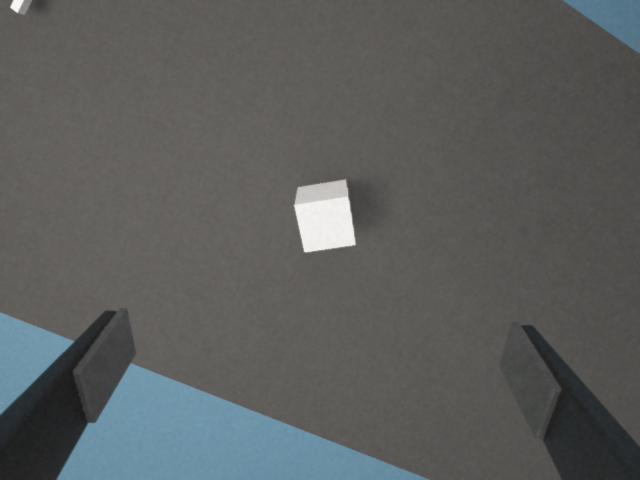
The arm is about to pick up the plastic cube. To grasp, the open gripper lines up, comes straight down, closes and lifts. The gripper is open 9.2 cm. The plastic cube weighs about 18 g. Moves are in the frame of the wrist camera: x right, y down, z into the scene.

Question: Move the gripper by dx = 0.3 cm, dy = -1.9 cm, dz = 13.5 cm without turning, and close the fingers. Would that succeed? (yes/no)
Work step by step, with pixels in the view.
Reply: Open fingertips: (242, 246) and (406, 251)
Their height above the table: 1.4 cm
Way in: clear.
The fingers overlap it by 1.3 cm from their tips.
They meet a corner or a slope.
That's too steep for friction to hold.
Answer: no

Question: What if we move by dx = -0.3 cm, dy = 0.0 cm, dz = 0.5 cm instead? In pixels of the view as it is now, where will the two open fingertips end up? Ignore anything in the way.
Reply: (127, 327) and (483, 339)

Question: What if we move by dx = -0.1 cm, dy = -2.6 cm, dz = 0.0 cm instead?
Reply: (129, 226) and (500, 238)
